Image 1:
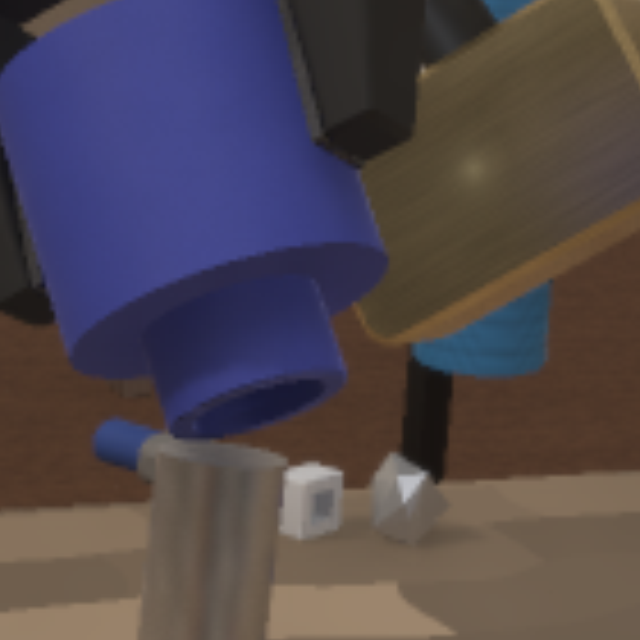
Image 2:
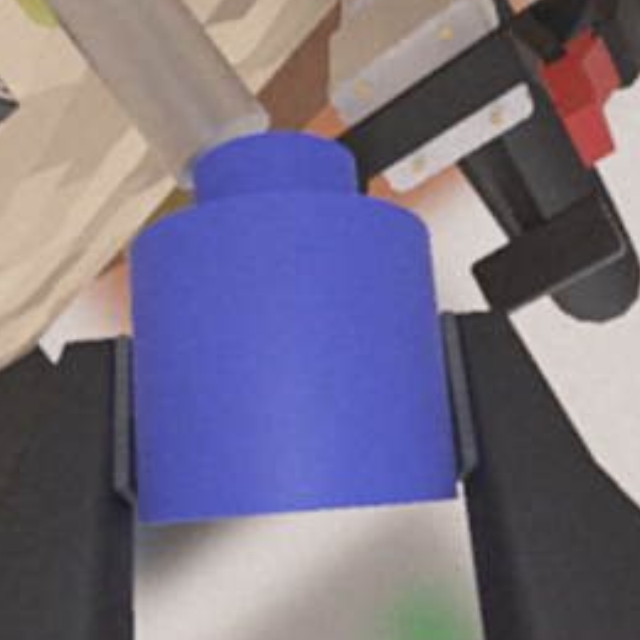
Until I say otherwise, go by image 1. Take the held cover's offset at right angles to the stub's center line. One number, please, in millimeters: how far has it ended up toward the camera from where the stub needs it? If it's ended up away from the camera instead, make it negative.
+1.4 mm
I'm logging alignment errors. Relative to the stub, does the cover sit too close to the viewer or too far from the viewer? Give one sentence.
It sits too close to the viewer.
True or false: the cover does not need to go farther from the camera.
False
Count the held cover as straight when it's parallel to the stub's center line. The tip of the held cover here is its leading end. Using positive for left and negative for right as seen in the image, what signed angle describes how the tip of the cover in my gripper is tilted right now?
-24°
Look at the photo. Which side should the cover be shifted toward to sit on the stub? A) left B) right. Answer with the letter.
A
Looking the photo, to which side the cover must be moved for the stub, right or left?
Left
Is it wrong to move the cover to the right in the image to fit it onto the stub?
Yes
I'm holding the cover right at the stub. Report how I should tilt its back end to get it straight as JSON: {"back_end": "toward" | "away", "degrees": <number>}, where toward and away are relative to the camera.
{"back_end": "toward", "degrees": 24}
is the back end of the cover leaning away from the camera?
yes
